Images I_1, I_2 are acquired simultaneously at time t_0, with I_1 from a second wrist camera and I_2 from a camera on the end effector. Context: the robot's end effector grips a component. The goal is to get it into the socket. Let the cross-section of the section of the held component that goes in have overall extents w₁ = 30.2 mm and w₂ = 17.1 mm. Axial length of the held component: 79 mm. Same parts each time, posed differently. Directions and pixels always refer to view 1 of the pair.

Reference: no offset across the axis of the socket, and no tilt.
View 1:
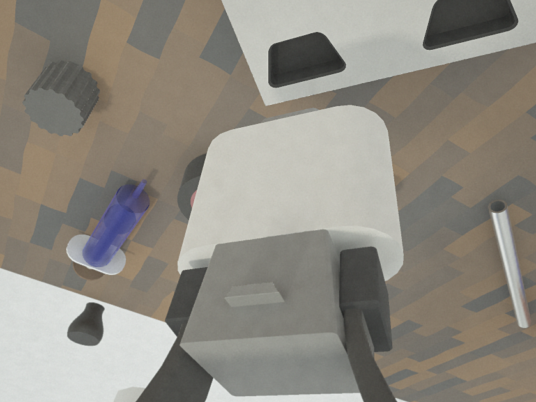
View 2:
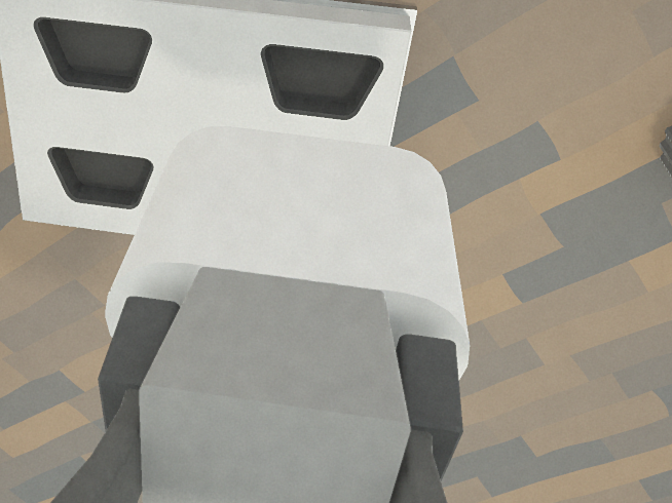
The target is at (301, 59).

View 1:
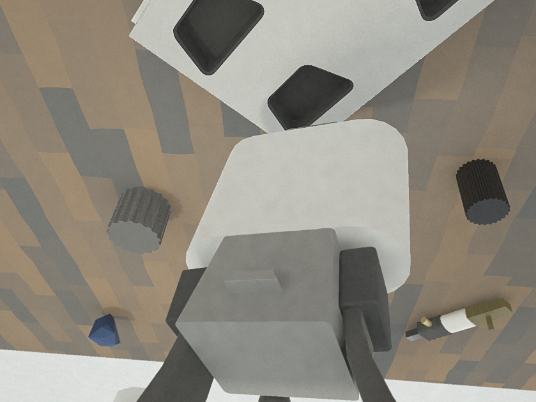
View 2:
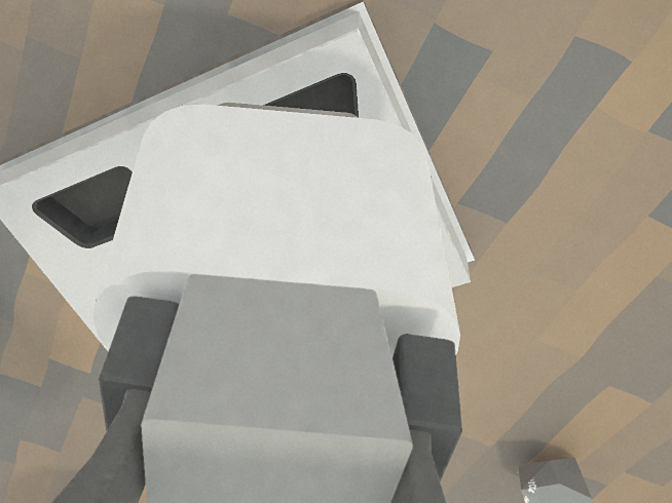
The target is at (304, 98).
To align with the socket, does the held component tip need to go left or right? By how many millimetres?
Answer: Left, 5.2 mm
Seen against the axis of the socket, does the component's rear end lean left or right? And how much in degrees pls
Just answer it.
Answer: Left, 6°
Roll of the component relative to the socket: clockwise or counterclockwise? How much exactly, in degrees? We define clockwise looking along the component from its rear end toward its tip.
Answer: Clockwise, 32°
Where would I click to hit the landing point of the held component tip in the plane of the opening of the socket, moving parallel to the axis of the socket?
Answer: (318, 112)

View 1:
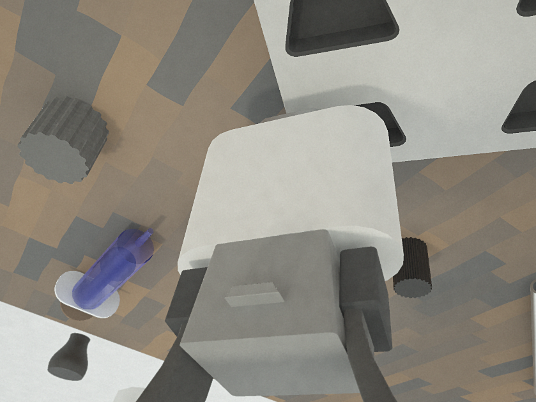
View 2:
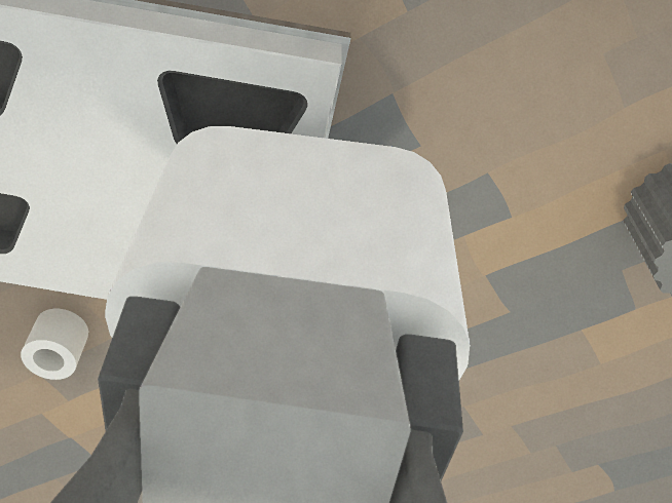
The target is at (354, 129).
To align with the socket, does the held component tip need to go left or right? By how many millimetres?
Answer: Right, 19.3 mm
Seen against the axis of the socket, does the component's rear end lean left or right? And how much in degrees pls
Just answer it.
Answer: Right, 2°
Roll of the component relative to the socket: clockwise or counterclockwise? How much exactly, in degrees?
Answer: Counterclockwise, 4°
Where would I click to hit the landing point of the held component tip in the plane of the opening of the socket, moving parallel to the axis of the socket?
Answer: (297, 122)

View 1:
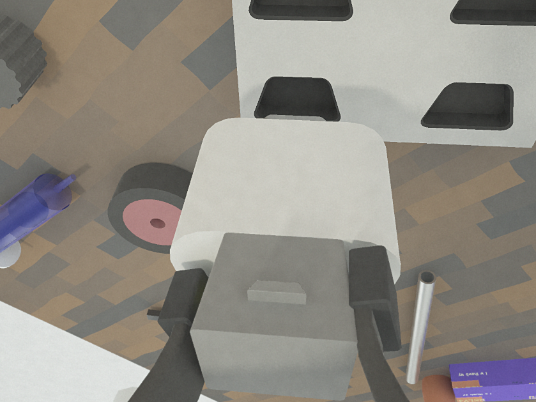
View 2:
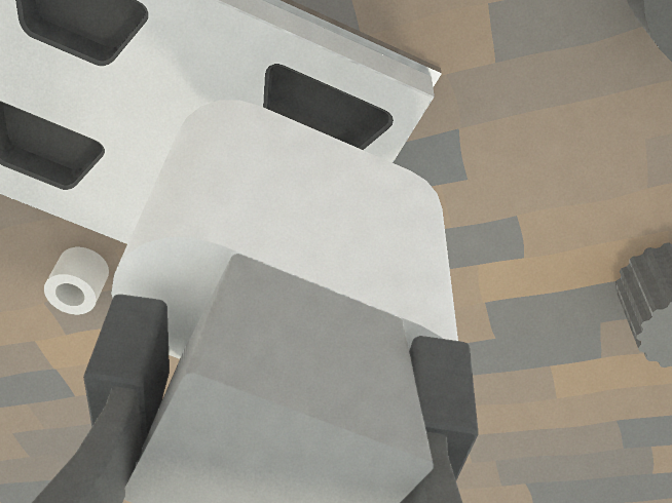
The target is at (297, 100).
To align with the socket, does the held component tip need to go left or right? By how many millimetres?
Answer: 0.0 mm
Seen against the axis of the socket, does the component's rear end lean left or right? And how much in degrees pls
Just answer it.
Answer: 0°
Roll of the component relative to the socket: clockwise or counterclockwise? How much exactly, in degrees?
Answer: 0°
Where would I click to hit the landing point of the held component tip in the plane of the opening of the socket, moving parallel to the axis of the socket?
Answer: (297, 100)
